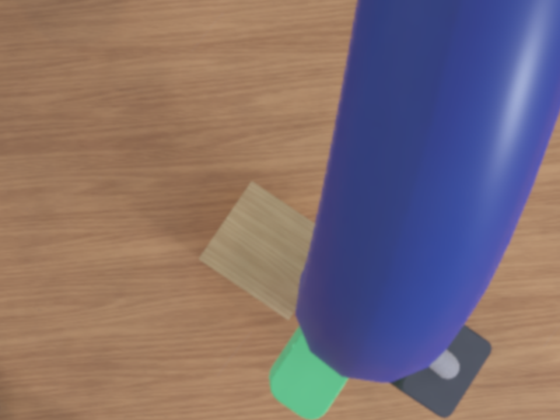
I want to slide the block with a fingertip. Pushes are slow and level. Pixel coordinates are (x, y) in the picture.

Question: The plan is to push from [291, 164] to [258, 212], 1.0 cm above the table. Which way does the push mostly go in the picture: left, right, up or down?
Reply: down

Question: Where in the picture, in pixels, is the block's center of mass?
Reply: [269, 251]

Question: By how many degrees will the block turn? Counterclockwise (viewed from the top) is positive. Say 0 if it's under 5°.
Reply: 20
